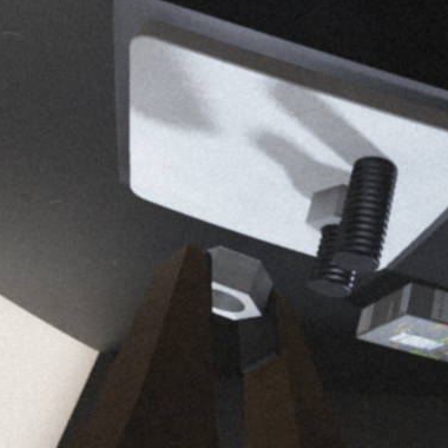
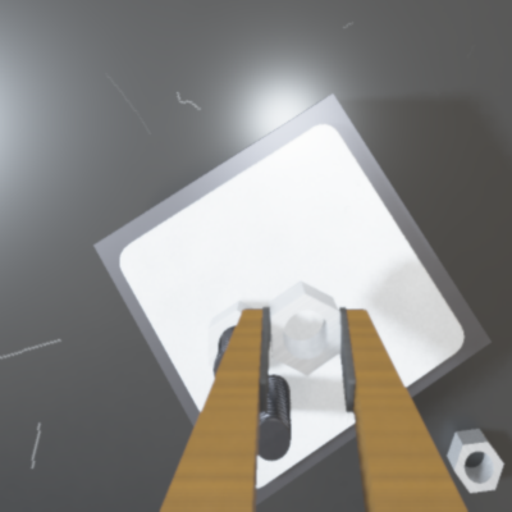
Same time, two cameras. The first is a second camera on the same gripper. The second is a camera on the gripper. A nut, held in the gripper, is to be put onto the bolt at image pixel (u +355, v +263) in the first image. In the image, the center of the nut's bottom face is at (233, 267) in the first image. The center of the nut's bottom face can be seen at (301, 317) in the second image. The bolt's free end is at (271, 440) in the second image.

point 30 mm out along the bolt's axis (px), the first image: (315, 411)
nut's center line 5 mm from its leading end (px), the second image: (304, 327)

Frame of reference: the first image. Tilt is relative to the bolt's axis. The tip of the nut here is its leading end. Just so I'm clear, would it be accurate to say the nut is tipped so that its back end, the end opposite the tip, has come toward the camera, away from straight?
Yes
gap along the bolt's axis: 1.2 mm
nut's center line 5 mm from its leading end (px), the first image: (225, 286)
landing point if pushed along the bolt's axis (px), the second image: (301, 316)
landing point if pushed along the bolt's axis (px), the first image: (235, 263)

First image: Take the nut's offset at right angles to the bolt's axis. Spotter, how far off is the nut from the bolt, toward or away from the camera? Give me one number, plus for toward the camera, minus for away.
-17.4 mm

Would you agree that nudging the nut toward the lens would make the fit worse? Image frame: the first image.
No
